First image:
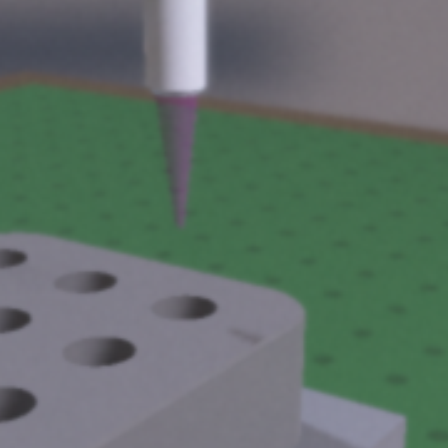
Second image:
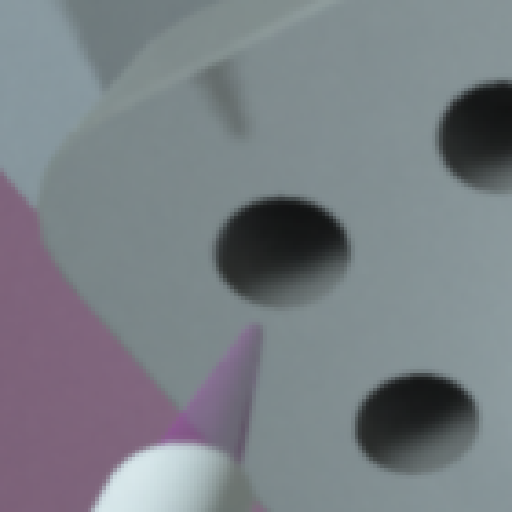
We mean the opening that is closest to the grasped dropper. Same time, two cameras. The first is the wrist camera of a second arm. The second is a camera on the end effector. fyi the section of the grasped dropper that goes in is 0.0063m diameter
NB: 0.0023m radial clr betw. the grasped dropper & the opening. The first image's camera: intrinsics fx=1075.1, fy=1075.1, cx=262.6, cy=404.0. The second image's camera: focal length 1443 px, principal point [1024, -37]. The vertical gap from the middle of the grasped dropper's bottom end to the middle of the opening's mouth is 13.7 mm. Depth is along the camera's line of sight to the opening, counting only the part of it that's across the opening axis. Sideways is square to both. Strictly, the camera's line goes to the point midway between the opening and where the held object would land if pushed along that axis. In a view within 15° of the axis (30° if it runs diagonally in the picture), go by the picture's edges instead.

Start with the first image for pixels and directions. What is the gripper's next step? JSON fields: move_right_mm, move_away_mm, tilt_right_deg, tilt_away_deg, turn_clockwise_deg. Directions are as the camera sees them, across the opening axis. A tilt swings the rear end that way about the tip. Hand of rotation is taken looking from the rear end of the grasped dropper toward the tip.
{"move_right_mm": 0.4, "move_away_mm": 0.7, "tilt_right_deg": 0, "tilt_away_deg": 0, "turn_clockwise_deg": 0}
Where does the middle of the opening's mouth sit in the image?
[184, 307]
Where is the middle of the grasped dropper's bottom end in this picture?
[179, 226]
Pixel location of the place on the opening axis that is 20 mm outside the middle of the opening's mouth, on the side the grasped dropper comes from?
[181, 186]
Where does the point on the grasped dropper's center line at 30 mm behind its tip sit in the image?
[174, 24]
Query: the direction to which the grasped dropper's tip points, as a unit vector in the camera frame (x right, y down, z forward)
[-0.01, 0.89, 0.45]
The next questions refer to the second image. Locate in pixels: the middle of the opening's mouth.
[283, 253]
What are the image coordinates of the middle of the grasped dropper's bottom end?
[255, 330]
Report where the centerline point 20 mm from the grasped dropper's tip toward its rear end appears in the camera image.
[185, 488]
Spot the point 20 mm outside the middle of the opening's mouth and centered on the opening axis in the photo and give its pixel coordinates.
[226, 380]
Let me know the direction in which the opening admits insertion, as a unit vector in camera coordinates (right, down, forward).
[-0.26, -0.29, 0.92]
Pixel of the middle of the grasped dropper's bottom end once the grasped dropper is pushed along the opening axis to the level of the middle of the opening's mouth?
[291, 247]
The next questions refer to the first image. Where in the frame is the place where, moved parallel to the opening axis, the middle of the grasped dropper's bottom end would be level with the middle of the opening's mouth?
[181, 309]
